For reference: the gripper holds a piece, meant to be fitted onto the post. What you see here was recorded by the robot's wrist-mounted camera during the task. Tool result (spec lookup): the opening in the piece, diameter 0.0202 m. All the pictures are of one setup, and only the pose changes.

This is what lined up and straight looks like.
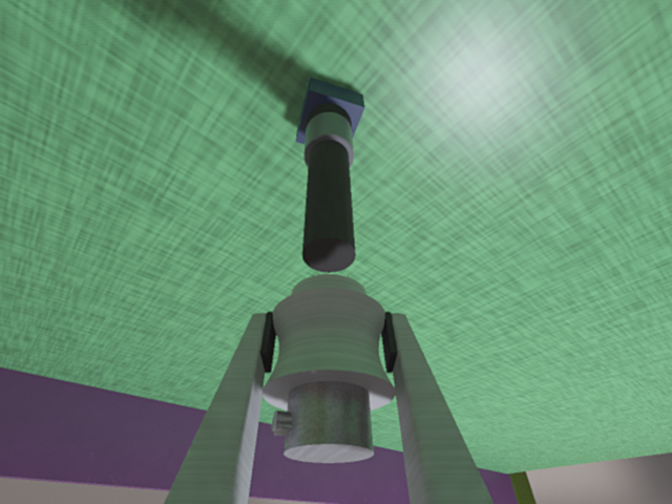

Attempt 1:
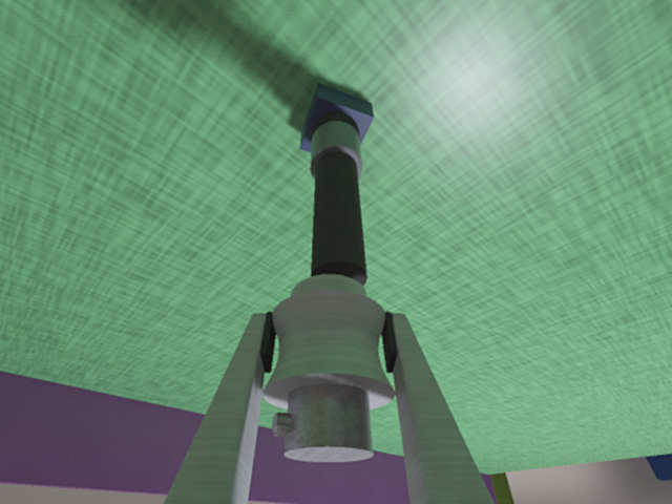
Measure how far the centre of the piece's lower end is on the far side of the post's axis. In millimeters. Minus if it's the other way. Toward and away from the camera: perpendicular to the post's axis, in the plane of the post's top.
-0.4
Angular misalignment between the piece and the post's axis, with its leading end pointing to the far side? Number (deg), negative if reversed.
-1
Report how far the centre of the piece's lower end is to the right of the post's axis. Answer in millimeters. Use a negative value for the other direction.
-3.5
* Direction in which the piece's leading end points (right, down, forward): [0.00, -0.78, 0.63]
